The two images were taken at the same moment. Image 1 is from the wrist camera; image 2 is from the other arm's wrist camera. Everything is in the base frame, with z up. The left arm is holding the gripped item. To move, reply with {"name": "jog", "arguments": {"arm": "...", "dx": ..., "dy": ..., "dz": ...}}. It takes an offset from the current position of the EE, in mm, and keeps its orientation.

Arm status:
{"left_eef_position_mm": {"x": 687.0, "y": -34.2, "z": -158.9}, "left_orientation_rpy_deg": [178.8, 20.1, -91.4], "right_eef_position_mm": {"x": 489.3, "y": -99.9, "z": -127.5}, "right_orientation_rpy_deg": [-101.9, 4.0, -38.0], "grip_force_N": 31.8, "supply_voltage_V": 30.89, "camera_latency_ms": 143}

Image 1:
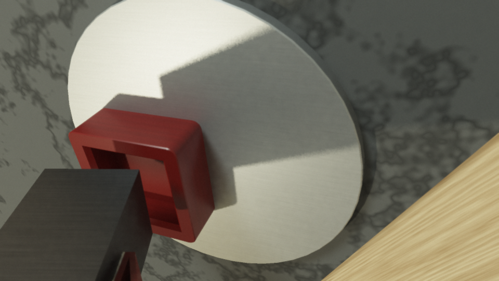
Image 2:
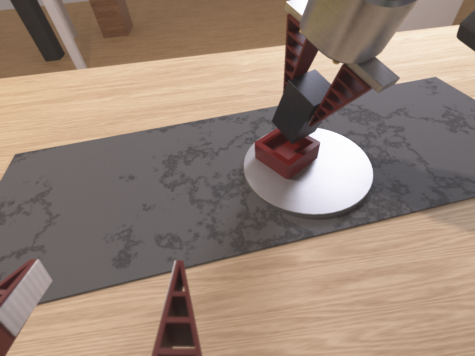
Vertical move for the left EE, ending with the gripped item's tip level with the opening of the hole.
{"name": "jog", "arguments": {"arm": "left", "dx": 0.0, "dy": 0.0, "dz": -16.5}}
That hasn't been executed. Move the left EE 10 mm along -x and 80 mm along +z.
{"name": "jog", "arguments": {"arm": "left", "dx": -10.0, "dy": 0.0, "dz": 80.0}}
